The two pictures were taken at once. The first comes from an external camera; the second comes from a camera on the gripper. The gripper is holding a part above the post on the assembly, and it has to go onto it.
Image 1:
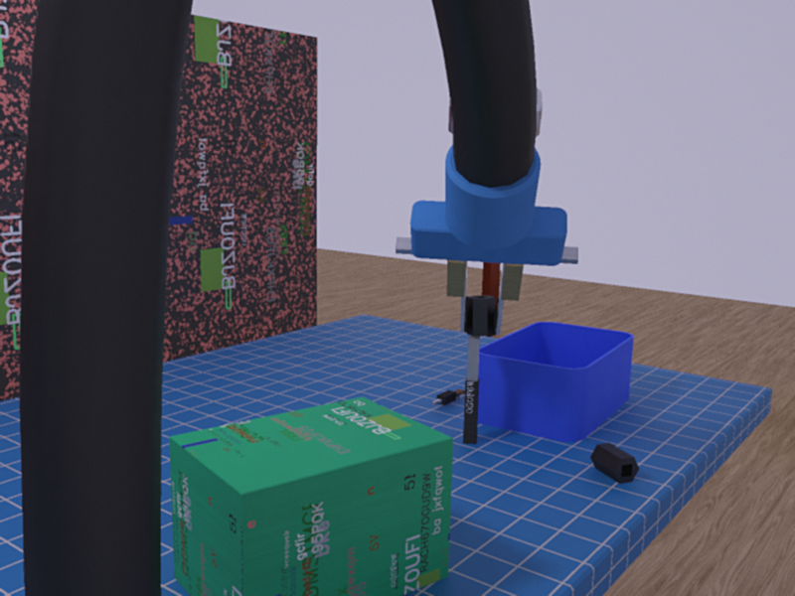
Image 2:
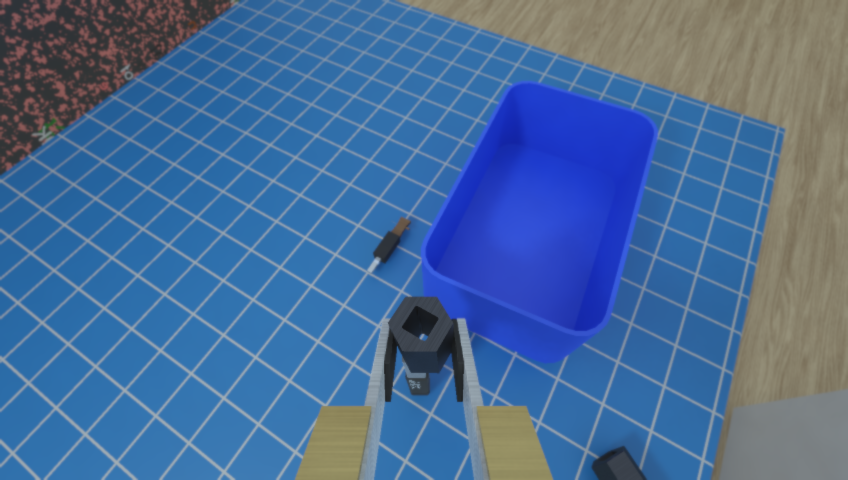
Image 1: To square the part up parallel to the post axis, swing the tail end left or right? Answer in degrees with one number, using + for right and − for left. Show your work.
Leading end at (480, 334)
30 mm back along its center line: (480, 298)
If it were straight, that would be at (482, 299)
The difference has a component of 1.5 px left
At about 1.21 px/mm, that's 1.5 / 1.21 = 1.2 mm
Its tail end leans asin(1.2 / 30) = 2° that way, so its leading end points right
So: 2

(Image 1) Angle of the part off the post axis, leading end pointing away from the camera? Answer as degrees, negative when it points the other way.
-3

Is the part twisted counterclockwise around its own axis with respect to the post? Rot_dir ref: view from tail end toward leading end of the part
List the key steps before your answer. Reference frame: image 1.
Across its leading end, its midline runs from (470, 333) to (491, 335)
Matched to the post, that would run from (468, 334) to (492, 334)
So it's rolled about 31° clockwise
So: no

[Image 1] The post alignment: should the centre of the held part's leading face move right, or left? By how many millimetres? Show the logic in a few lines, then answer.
Leading end at (480, 334), post at (474, 337)
Gap along the axis ≈ 2.6 mm
Pushed straight on, it lands at (480, 337)
Its miss has a component of 6.4 px right
Scale that way ≈ 1.2 px/mm
Offset = 6.4 / 1.2 = 5.3 mm
So: 5.3 mm left
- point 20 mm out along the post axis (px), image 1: (475, 313)
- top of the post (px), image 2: (413, 351)
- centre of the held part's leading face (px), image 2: (425, 348)
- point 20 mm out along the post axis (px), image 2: (410, 338)
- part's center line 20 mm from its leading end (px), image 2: (422, 333)
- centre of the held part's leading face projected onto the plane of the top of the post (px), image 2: (425, 350)
